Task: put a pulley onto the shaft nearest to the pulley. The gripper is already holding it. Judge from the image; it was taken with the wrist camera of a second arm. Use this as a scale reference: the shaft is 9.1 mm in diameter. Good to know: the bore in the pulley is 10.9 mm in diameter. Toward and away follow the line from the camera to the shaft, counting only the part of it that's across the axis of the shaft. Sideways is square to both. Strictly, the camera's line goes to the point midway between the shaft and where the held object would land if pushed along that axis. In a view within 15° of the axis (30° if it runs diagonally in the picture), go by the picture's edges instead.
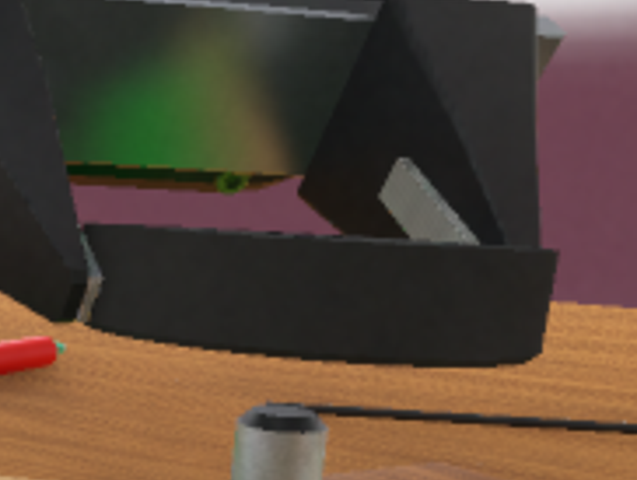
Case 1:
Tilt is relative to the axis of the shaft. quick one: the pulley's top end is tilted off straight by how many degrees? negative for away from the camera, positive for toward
-2°
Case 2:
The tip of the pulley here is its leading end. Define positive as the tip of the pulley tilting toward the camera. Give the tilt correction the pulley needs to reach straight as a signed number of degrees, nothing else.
-2
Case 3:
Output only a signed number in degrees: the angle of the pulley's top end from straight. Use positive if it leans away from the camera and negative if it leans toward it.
2
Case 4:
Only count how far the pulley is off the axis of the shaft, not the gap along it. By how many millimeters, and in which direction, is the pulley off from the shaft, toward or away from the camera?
4 mm away from the camera
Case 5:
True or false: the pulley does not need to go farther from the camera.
True
